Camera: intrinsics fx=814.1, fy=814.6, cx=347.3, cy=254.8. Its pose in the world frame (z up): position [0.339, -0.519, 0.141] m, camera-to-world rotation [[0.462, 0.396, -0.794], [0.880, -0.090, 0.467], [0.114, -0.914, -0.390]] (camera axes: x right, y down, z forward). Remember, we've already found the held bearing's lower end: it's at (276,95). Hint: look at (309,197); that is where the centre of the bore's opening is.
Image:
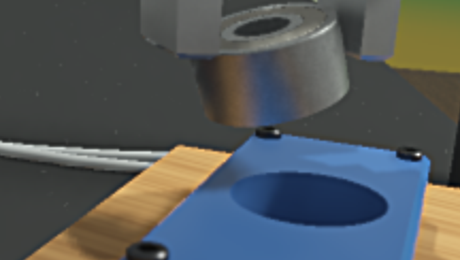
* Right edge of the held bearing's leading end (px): (349,84)
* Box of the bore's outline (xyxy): [230, 172, 388, 227]
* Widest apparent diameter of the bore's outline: 159 px
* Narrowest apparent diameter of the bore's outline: 53 px
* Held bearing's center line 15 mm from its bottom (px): (262,29)
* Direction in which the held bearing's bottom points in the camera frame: [0.15, 0.84, 0.53]
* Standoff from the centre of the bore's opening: 16 mm
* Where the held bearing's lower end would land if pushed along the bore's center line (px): (270,165)
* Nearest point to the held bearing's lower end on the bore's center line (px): (317,120)
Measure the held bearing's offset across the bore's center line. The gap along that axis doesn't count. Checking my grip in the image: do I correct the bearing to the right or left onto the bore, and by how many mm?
Right, 9 mm
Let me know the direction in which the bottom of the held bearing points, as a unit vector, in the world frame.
[-0.02, 0.31, -0.95]
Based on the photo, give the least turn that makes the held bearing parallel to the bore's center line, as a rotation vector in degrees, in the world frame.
[-18, -1, 0]
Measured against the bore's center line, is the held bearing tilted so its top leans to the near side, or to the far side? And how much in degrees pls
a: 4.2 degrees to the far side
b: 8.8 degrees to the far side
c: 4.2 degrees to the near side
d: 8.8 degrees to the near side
d
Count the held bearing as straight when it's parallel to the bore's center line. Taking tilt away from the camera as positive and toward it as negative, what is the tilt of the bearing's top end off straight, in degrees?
-8.8°
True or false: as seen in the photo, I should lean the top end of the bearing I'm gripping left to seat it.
False
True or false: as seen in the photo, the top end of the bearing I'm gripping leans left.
True
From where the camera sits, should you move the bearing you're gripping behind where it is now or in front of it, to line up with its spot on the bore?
In front
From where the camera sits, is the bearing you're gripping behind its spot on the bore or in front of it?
Behind
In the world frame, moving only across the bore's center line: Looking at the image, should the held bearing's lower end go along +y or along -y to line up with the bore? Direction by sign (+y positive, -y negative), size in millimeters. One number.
0
